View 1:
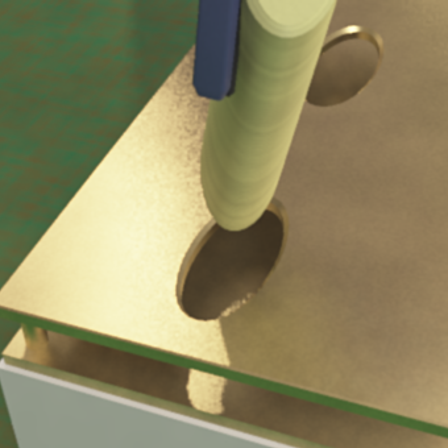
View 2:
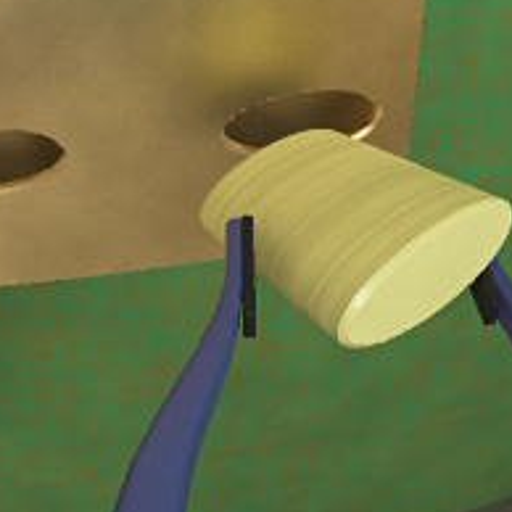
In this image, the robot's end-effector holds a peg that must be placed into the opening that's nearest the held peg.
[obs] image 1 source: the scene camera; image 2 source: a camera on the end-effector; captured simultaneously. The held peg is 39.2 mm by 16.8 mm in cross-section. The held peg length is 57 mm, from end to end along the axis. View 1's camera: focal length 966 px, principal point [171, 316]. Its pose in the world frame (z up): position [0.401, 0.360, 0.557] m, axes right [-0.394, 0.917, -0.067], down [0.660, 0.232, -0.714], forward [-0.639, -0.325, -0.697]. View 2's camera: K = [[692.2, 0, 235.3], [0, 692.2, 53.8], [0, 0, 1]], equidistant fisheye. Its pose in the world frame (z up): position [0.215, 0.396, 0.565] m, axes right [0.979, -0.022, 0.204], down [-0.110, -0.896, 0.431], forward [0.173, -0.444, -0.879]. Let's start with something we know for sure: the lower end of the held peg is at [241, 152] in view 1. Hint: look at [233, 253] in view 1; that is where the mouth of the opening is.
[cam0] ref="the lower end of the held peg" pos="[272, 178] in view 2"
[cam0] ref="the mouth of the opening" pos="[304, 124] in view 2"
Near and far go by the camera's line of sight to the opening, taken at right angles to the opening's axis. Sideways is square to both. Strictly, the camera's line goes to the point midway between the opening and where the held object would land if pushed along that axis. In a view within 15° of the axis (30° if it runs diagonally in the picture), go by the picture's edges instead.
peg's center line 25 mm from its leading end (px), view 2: [332, 213]
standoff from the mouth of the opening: 16.4 mm
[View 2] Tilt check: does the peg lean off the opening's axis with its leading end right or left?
left
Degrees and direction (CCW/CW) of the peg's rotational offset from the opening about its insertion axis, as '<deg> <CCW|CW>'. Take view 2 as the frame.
15 CCW
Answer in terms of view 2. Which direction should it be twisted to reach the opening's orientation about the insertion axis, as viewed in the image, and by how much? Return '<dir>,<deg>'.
clockwise,15
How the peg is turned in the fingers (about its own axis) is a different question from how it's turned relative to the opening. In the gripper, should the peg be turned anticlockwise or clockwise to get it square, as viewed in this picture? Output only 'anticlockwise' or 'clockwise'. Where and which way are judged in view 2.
clockwise
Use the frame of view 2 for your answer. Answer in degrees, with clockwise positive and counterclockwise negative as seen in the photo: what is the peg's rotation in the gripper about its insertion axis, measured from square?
-22°
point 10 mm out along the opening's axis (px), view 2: [316, 146]
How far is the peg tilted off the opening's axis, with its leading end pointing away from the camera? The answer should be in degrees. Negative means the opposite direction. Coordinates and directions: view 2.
9
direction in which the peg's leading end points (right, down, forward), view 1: [-0.08, 0.43, 0.90]
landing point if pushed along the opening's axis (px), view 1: [243, 215]
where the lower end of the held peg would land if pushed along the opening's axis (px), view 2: [255, 139]
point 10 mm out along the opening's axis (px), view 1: [232, 215]
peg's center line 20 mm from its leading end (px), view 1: [257, 89]
